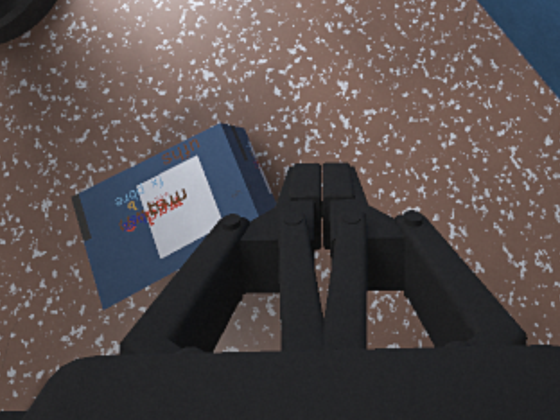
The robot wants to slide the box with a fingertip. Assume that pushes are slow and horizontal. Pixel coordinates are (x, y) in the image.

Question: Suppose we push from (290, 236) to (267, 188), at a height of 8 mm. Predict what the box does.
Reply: It slides, and turns counterclockwise by about 20° (seen from above).
